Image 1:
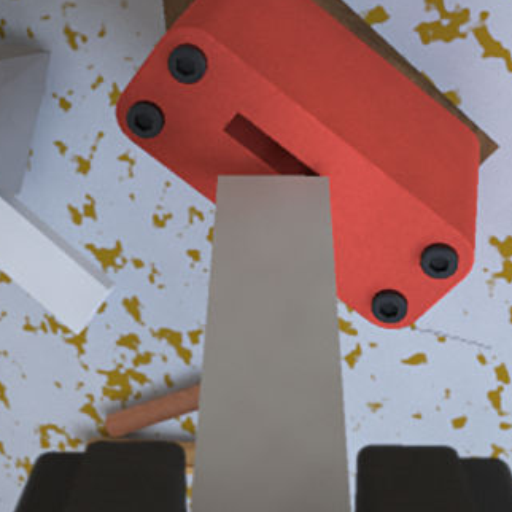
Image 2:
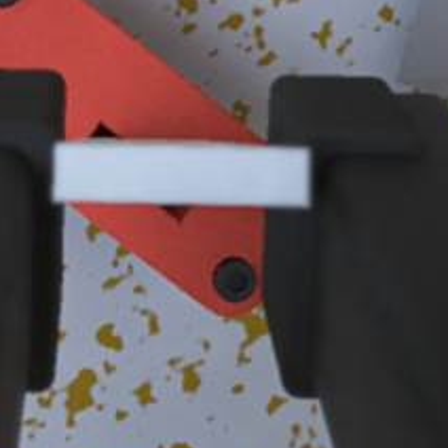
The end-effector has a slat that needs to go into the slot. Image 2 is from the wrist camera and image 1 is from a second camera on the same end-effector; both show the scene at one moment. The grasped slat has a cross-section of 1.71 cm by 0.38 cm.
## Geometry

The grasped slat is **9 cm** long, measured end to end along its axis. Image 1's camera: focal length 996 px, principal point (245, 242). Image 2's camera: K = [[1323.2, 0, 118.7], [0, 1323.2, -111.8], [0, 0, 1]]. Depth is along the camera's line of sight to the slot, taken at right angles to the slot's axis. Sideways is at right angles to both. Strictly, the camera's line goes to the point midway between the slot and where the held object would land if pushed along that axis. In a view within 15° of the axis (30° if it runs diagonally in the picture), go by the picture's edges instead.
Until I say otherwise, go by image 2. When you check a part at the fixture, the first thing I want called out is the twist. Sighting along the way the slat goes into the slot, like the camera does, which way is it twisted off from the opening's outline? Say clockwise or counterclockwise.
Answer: counterclockwise
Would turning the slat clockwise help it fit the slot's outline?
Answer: Yes.
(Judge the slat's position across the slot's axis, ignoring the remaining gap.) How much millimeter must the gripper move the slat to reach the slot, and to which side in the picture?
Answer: 0.7 mm to the right
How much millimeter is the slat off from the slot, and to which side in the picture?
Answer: 0.7 mm to the left
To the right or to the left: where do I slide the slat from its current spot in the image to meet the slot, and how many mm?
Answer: To the right, 0.7 mm
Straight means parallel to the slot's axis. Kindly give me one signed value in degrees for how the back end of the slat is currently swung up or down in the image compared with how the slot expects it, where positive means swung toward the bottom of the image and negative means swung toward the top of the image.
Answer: -8°
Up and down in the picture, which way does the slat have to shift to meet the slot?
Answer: Down
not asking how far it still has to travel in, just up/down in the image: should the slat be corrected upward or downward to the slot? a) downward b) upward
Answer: a
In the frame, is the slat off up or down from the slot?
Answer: up
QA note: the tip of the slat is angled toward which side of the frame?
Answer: Right
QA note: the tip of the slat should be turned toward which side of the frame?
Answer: Left
